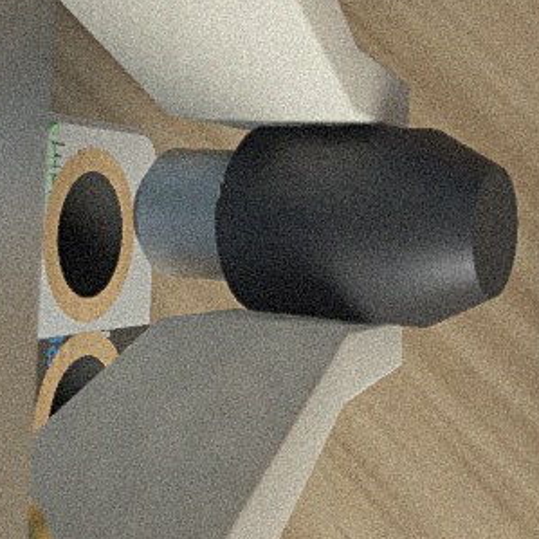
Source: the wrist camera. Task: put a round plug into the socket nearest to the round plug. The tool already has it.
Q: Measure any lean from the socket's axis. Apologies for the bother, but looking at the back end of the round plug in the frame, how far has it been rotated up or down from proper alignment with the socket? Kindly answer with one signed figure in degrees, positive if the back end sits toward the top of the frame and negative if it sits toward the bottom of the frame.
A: -1.6°
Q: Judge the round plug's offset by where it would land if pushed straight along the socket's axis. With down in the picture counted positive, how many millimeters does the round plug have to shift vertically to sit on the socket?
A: 3 mm
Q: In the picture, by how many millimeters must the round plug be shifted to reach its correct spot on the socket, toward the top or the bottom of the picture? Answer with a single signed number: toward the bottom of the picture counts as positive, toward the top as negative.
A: +3 mm
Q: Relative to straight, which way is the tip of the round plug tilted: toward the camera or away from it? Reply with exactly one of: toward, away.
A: away
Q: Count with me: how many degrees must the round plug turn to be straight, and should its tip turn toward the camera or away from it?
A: 7.2 degrees, toward the camera.
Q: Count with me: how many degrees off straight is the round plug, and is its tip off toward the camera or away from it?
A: 7.2 degrees, away from the camera.
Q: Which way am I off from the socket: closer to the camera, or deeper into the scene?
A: Closer to the camera.
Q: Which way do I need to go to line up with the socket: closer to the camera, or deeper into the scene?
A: Deeper into the scene.
